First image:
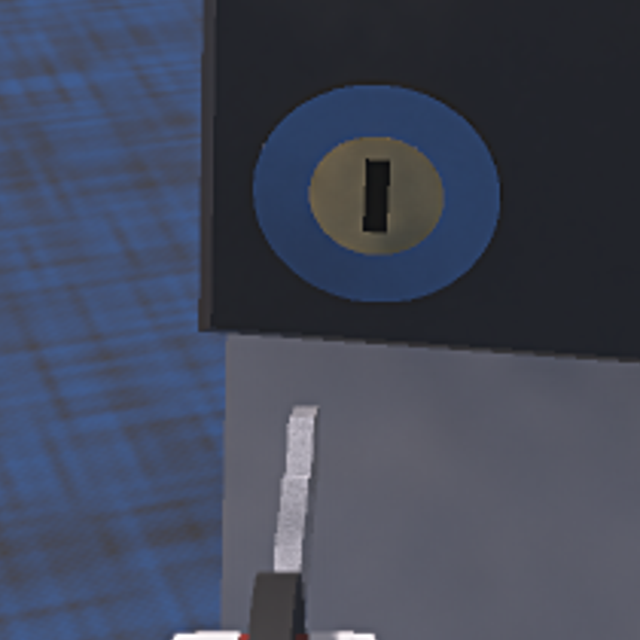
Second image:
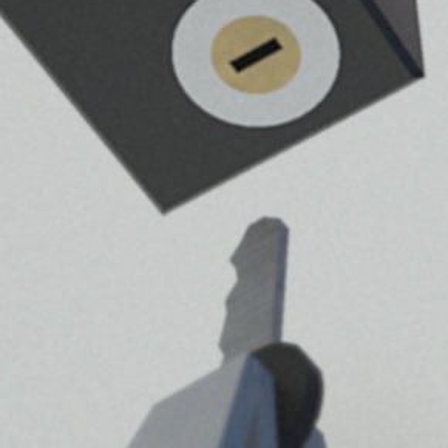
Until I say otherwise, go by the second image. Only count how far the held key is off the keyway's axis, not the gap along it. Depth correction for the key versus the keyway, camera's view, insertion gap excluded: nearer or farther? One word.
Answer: nearer
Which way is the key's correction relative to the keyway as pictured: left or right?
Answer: Left
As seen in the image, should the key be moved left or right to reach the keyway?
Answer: Left
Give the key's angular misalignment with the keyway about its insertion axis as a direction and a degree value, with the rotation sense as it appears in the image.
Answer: anticlockwise 4 deg
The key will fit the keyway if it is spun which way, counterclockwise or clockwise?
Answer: clockwise
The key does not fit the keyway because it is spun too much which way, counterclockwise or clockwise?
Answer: counterclockwise
